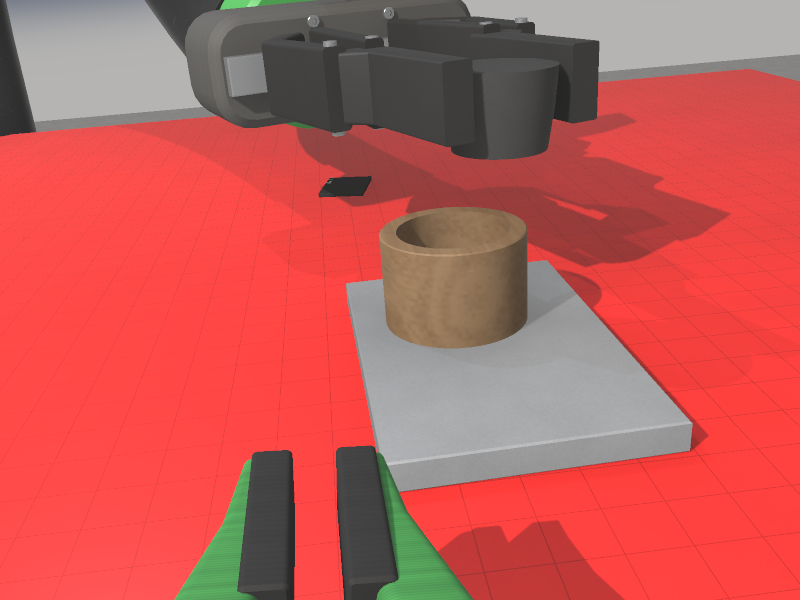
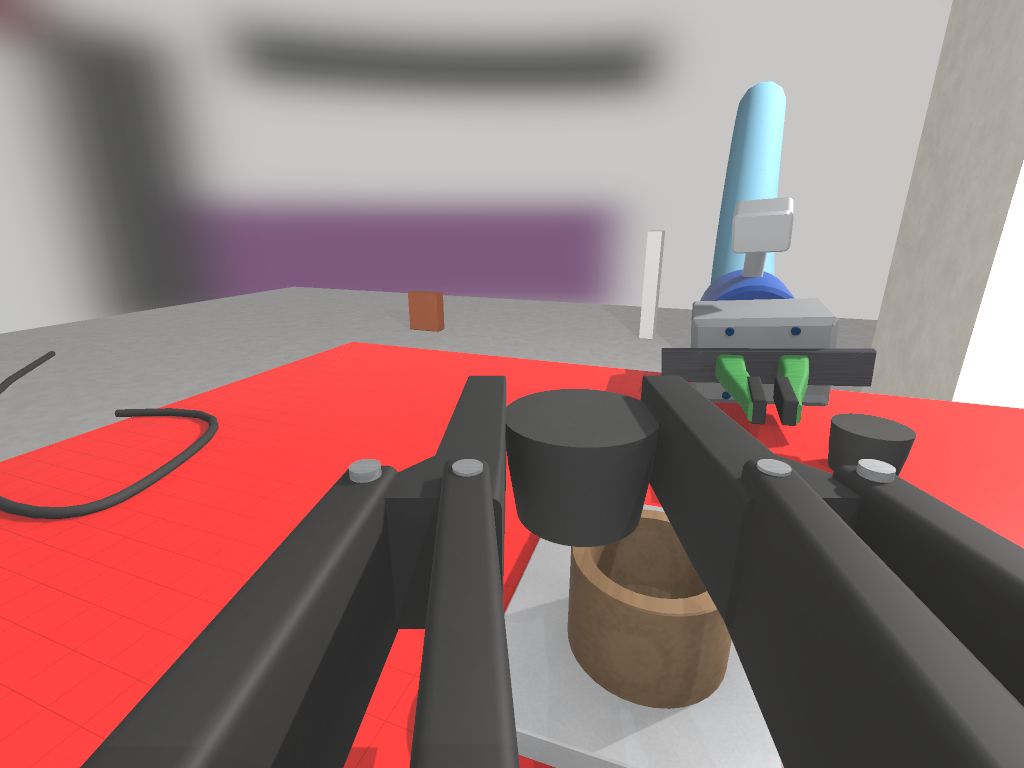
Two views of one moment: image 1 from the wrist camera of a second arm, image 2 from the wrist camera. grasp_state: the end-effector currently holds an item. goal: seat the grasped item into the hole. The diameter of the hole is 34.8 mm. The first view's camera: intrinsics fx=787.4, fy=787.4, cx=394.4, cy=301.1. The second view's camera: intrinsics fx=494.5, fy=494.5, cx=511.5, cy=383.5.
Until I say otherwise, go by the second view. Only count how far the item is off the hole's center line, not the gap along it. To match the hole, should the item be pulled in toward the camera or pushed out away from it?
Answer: Pushed out

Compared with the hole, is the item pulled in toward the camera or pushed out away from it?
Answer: Pulled in

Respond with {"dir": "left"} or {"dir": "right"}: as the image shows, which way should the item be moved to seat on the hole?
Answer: {"dir": "right"}
